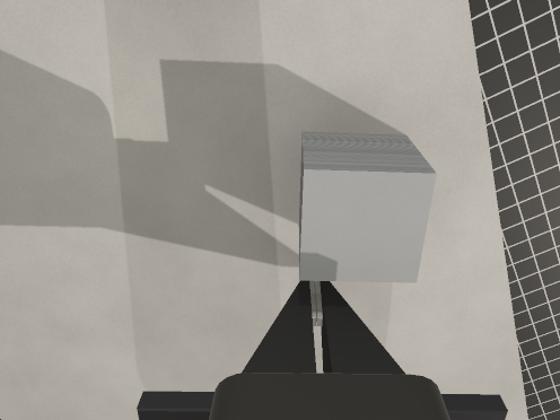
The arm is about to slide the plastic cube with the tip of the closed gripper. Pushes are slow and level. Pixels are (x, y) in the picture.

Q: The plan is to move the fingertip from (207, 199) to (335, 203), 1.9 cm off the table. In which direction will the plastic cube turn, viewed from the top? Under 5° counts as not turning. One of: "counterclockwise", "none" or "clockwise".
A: none
